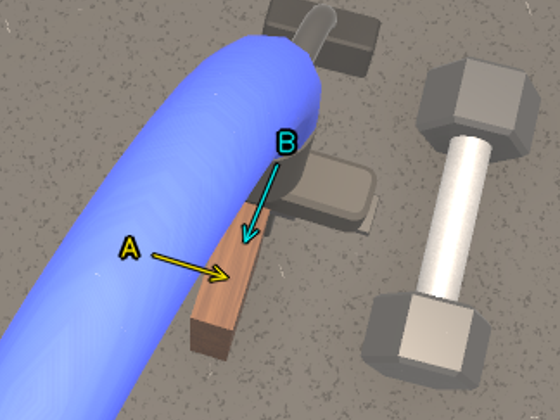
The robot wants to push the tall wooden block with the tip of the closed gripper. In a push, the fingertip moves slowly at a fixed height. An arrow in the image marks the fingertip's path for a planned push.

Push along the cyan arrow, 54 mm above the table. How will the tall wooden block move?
It slides along with almost no turn.
